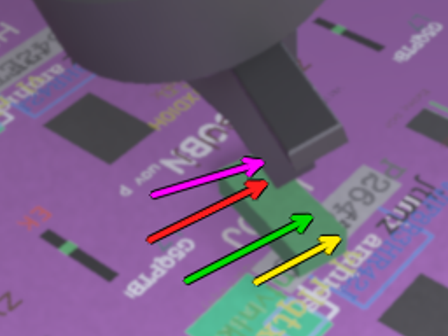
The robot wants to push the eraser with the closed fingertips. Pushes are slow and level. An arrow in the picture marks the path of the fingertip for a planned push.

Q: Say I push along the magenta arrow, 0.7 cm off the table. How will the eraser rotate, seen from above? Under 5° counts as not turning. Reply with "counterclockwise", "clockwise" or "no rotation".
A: clockwise
